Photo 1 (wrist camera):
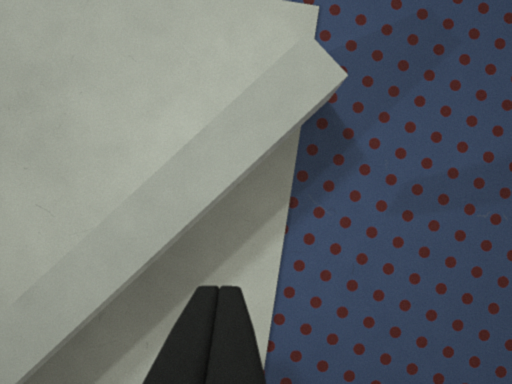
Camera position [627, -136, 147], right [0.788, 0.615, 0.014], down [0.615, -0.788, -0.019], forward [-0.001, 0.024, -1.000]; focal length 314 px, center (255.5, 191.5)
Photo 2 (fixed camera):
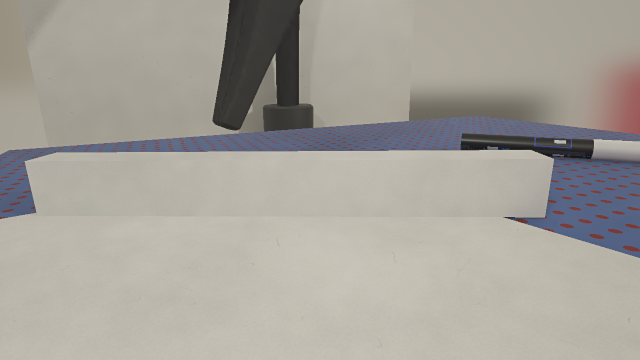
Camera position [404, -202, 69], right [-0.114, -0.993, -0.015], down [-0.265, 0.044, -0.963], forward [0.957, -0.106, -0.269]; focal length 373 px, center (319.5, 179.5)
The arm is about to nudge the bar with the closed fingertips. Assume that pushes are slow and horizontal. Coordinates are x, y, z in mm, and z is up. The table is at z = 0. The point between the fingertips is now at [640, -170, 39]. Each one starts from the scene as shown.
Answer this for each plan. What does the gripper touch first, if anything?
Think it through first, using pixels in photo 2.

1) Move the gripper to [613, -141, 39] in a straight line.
Path of the gripper's tip: [225, 127] to [164, 135]
Height above the table: 39 mm to 39 mm
Nothing is in the way.
Answer: Nothing

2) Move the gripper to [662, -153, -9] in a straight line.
Path of the gripper's tip: [225, 127] to [210, 193]
Height above the table: 39 mm to -9 mm
After 44 mm, a finger hits the table at [217, 180].
Answer: The table

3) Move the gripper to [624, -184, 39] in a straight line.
Path of the gripper's tip: [225, 127] to [247, 130]
Height above the table: 39 mm to 39 mm
Nothing is in the way.
Answer: Nothing
